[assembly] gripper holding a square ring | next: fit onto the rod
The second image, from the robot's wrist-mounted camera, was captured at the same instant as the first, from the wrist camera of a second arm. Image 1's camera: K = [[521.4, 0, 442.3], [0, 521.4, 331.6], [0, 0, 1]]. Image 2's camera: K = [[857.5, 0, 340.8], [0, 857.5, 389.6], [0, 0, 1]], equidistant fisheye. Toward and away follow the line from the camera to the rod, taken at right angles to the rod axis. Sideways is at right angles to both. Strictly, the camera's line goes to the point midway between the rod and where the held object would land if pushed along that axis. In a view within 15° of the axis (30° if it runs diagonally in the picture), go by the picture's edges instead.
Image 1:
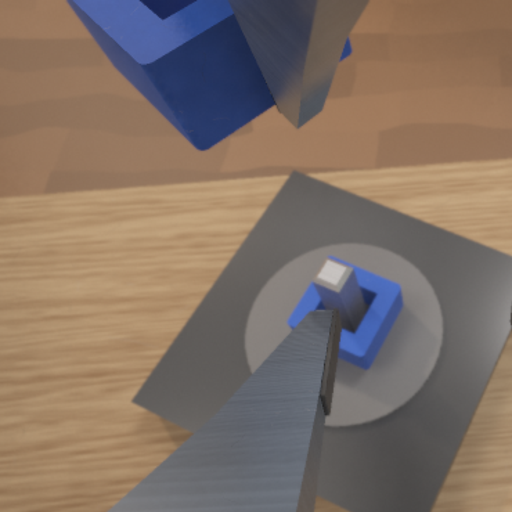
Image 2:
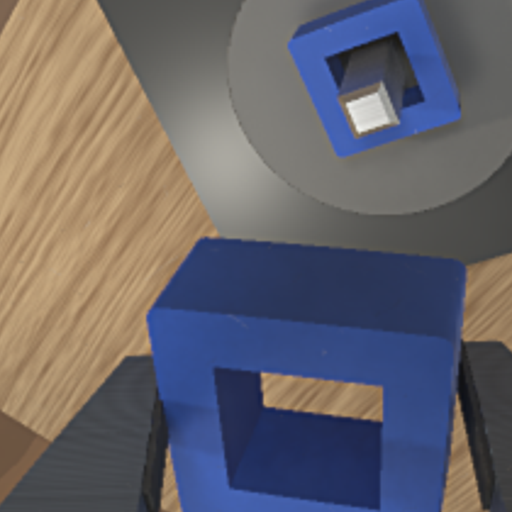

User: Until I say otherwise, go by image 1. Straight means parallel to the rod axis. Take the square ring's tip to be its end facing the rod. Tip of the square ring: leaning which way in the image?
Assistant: Right

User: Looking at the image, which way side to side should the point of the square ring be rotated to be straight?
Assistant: Left

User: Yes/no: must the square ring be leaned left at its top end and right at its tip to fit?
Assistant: no

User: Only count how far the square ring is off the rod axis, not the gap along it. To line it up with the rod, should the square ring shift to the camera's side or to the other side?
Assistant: the other side

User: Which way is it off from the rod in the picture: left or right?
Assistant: Left

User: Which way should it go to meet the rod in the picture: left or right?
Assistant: Right

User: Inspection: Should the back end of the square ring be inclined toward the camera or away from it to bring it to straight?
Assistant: The back end should be inclined 5° toward the camera.

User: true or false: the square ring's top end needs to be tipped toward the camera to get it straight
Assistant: true

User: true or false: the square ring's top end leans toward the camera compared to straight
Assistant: false

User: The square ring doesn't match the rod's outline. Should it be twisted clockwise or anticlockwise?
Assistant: anticlockwise

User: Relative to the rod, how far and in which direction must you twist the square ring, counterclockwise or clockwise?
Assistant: Twist it 22° counterclockwise.
